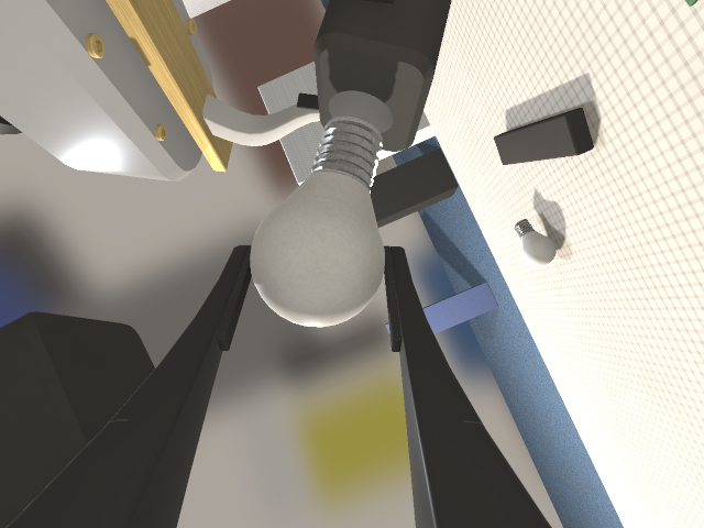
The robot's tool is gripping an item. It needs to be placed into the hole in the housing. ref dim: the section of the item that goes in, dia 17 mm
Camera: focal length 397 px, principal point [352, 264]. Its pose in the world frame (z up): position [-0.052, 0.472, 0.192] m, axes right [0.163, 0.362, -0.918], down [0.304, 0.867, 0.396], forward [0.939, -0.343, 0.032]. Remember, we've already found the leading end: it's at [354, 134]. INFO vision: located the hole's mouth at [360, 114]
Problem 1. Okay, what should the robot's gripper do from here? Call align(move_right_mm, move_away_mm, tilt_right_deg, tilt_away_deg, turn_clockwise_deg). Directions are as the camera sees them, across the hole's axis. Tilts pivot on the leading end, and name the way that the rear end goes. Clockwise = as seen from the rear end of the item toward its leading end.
align(0.1, 0.1, 0, 0, 0)
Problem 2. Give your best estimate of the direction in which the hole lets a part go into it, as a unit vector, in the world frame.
[0.00, -0.81, -0.59]
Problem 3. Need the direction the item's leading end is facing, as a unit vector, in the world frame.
[0.00, -0.81, -0.59]
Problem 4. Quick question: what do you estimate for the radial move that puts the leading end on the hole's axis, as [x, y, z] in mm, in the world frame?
[0.1, 0.0, 0.0]
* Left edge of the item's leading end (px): [327, 125]
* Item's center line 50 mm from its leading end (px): [304, 308]
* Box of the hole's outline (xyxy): [328, 90, 392, 134]
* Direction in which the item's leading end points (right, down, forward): [0.25, -0.93, 0.26]
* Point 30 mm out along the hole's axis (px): [333, 210]
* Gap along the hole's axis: 6.6 mm
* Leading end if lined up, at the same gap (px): [354, 134]
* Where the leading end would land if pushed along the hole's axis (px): [360, 114]
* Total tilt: 0°
